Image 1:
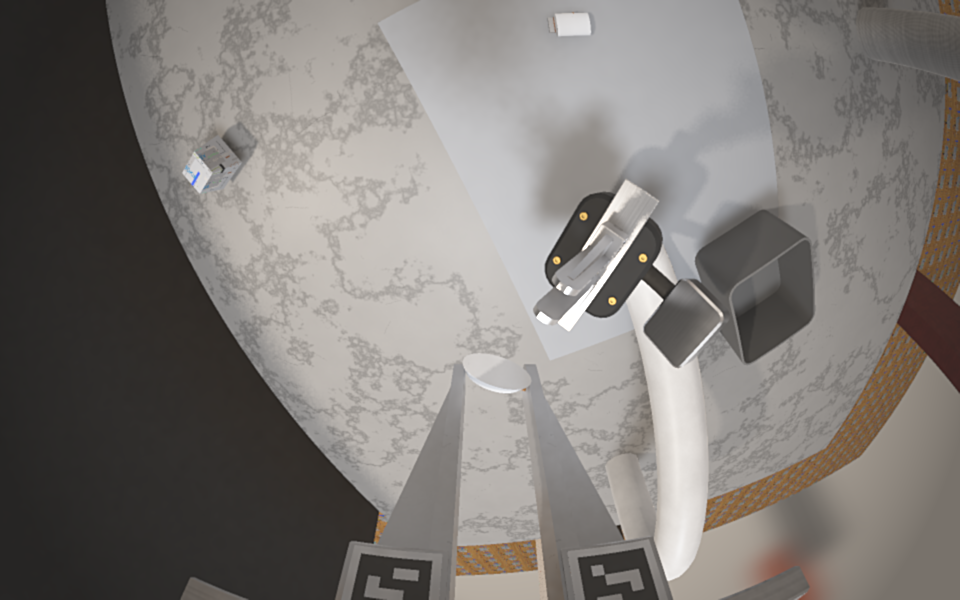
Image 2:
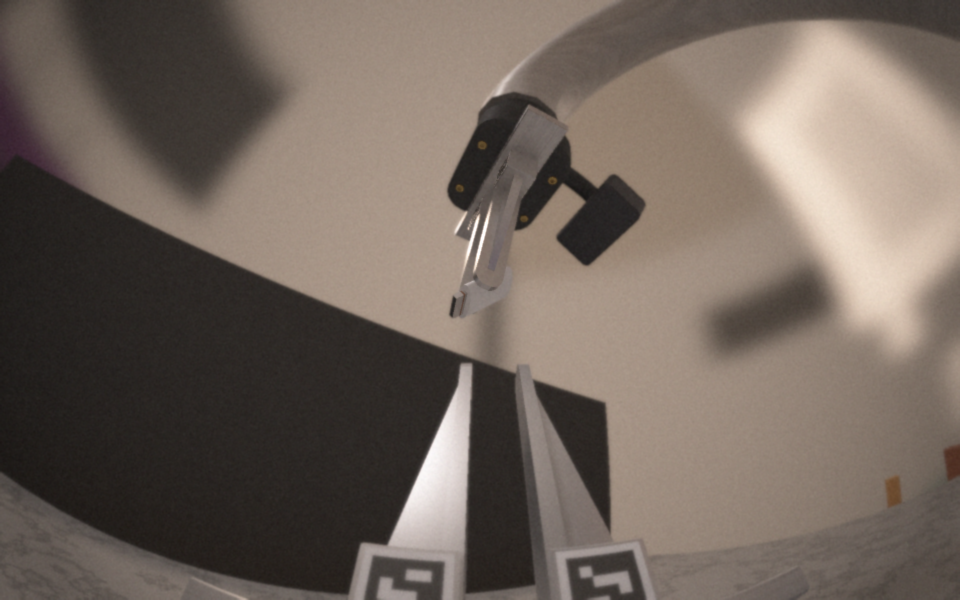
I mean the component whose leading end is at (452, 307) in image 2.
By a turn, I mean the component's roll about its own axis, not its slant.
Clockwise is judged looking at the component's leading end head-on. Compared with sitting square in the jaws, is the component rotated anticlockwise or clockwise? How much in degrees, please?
19° anticlockwise
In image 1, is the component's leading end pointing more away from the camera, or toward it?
away
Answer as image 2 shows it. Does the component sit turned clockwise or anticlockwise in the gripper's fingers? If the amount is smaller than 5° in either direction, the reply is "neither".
anticlockwise
